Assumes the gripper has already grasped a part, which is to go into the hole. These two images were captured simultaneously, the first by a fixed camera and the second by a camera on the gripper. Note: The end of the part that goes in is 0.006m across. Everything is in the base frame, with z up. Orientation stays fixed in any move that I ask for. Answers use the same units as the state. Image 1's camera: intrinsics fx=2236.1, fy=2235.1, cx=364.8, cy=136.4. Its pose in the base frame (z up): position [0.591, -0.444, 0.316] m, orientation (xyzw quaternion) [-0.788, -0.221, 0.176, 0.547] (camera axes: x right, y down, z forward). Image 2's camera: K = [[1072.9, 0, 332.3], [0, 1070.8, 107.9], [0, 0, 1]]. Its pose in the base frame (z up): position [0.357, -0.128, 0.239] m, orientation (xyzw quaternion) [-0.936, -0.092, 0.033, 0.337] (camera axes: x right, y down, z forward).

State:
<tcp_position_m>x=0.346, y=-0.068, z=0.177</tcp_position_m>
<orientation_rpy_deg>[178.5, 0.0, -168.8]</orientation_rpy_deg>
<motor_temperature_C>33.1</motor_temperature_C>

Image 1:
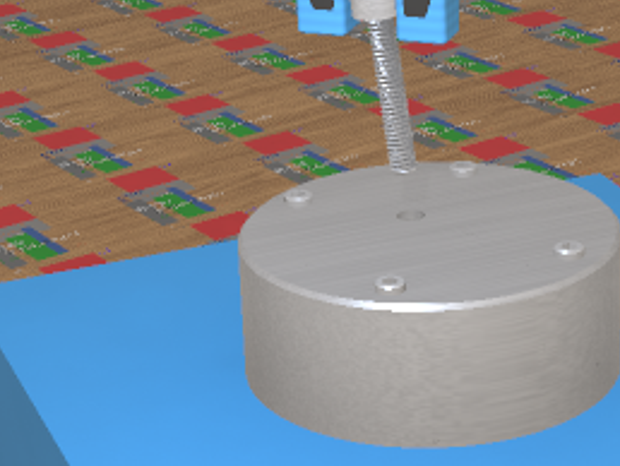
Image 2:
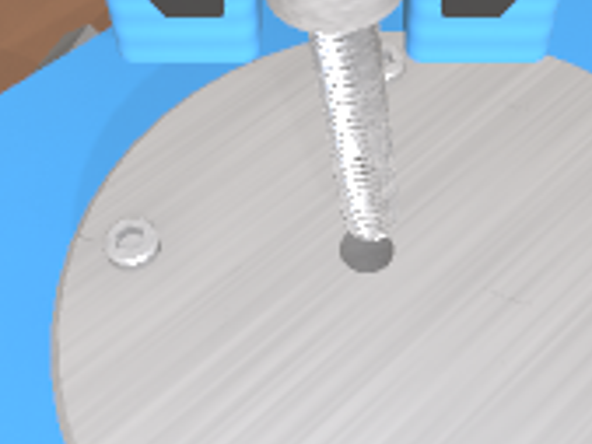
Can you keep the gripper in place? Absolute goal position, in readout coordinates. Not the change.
x=0.346, y=-0.068, z=0.177

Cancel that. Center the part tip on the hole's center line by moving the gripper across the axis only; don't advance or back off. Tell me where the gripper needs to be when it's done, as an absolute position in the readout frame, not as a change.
x=0.345, y=-0.064, z=0.177
